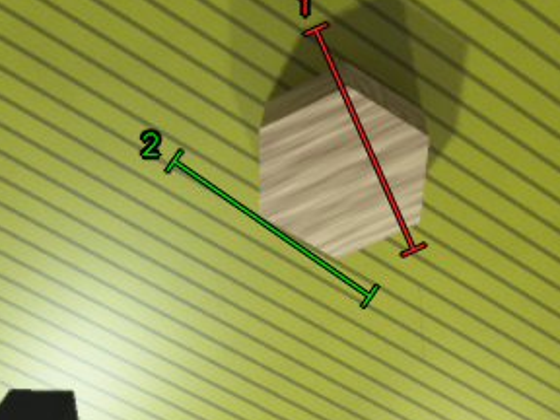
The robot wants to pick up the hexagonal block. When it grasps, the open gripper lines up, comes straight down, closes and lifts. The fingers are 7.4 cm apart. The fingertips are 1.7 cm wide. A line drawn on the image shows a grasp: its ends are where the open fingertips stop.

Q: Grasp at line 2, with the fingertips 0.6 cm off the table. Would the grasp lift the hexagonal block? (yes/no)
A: no
